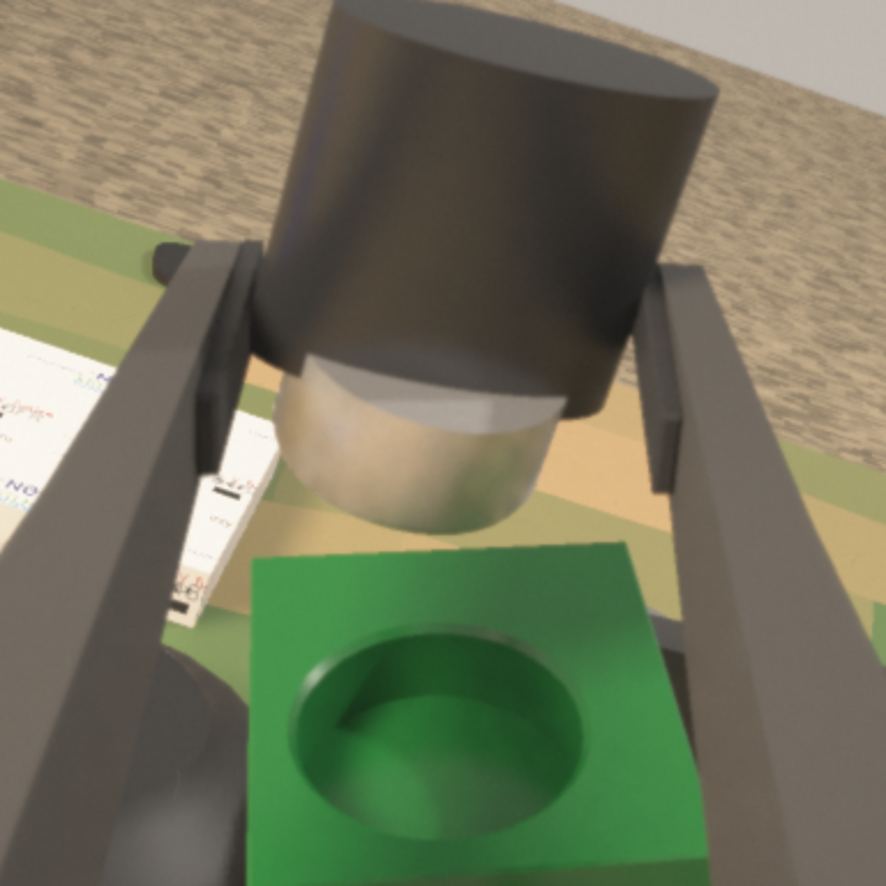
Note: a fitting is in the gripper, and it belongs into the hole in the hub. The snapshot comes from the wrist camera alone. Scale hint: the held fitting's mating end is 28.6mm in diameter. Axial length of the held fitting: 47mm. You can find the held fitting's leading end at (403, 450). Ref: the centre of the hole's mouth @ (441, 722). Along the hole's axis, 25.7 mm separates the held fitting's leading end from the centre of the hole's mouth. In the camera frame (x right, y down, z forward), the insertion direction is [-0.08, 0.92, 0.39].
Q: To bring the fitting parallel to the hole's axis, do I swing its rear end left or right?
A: Left
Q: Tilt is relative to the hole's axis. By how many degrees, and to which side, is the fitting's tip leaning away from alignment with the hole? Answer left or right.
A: 13 degrees, left
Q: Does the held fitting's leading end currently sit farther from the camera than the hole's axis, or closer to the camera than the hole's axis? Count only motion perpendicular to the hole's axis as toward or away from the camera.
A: Farther
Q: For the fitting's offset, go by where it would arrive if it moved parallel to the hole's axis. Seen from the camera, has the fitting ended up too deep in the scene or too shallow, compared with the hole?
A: Too deep
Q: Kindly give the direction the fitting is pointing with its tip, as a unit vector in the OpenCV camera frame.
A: [-0.30, 0.88, 0.37]
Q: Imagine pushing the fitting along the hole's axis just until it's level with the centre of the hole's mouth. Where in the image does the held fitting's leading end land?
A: (395, 646)
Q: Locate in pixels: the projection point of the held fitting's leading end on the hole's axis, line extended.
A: (452, 520)
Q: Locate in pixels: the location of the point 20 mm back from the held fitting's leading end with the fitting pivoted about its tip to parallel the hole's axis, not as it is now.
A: (411, 283)
